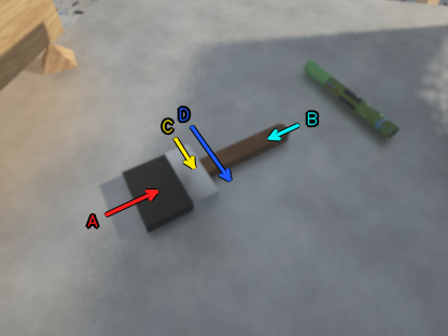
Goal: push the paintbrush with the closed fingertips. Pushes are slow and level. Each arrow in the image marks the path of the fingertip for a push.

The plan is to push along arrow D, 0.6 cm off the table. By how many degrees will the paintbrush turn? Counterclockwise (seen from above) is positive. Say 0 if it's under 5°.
-31

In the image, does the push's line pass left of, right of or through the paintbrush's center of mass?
Right of it

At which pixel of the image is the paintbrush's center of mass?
[197, 171]

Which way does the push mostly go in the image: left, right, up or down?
down

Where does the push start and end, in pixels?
From [192, 127] to [229, 179]
